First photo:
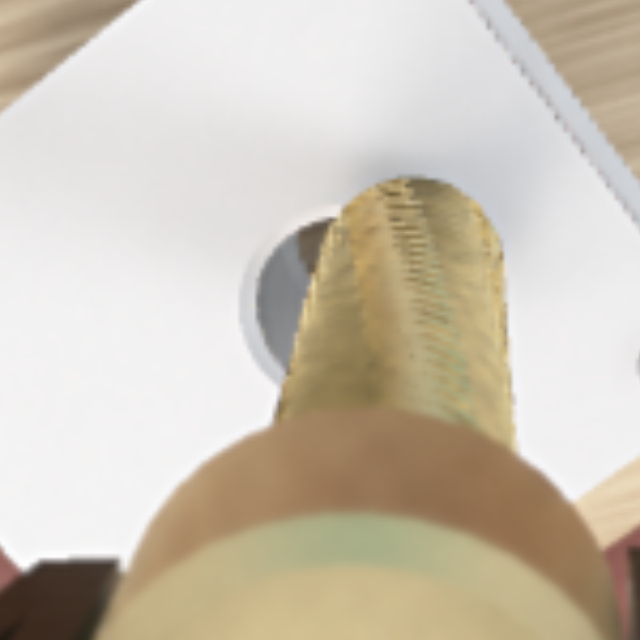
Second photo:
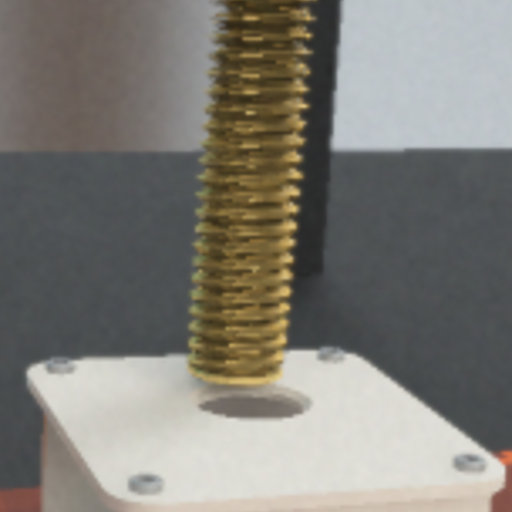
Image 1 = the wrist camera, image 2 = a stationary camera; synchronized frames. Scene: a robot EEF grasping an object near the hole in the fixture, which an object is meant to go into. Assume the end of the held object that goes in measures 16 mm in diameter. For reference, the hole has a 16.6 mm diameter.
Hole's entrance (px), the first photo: (347, 311)
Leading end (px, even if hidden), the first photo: (413, 263)
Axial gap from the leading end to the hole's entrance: 2.0 mm

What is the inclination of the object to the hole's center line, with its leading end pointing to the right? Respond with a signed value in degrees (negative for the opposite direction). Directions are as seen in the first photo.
-2

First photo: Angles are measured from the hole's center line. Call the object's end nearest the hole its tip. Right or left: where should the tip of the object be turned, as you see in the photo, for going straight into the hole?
right
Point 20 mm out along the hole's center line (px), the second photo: (258, 273)

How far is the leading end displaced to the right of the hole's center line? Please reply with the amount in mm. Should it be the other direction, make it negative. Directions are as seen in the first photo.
6.1

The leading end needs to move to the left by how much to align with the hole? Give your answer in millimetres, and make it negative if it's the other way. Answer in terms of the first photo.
6.1
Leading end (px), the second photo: (234, 373)
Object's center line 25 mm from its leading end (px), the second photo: (246, 215)
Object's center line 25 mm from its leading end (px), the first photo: (404, 345)
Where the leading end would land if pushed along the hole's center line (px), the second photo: (234, 385)
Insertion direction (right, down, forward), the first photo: [-0.01, -0.33, 0.94]

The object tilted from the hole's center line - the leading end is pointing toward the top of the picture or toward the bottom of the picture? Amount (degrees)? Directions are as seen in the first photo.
1° up
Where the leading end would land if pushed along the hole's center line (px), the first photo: (415, 258)
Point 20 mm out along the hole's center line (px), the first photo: (323, 377)
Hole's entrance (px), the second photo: (250, 400)

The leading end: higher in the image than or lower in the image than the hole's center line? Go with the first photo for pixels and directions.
Higher

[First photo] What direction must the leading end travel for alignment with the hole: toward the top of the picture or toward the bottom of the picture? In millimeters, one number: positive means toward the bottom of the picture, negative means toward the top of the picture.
4.8

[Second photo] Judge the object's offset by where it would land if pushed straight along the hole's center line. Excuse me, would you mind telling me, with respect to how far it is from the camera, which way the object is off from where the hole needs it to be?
Too far from the camera

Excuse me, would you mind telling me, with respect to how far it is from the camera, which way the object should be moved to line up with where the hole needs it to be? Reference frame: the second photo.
Nearer the camera

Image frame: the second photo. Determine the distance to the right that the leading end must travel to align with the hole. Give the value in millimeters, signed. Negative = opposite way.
2.7
